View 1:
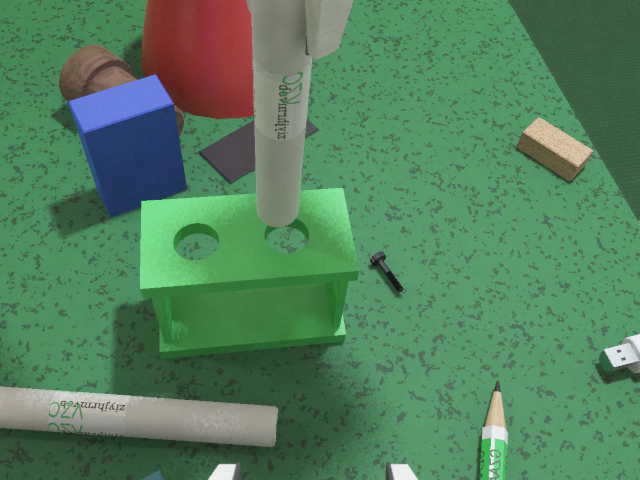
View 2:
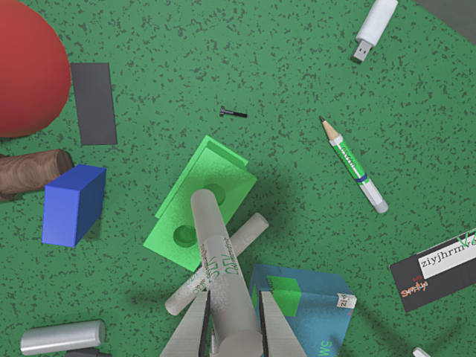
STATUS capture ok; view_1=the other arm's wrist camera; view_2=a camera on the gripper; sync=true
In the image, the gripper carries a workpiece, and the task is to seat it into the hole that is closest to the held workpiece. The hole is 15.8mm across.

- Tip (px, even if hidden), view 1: (277,210)
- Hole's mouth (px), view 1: (286,234)
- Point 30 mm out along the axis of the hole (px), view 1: (288,180)
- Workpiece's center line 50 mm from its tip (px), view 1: (280,126)
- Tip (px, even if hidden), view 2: (202,199)
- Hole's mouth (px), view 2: (212,195)
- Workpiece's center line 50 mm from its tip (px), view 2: (215,245)
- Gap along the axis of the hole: 8 mm
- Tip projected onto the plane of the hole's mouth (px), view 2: (203,195)
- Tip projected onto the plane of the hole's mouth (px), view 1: (277,223)
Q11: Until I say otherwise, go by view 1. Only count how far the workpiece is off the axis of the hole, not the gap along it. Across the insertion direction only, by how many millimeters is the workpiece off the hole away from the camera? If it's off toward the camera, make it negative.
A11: +5 mm
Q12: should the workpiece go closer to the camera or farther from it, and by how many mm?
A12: closer to the camera, 5 mm
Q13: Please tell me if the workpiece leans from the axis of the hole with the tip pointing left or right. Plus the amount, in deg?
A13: Left, 0.5°
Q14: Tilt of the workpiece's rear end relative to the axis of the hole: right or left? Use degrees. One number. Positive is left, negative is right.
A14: -0.5
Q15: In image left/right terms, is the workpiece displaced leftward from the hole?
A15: Yes
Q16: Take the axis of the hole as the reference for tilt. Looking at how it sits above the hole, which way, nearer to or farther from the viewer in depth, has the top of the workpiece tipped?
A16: Toward the viewer
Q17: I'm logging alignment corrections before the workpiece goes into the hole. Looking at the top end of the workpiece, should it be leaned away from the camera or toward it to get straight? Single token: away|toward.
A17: away
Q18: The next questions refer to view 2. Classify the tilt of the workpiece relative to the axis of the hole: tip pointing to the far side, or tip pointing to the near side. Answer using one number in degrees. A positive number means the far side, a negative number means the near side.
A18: -5.3
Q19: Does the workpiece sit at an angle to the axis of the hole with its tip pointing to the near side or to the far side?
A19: Near side
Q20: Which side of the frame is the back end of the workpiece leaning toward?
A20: Right
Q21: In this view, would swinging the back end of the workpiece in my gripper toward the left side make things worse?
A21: No
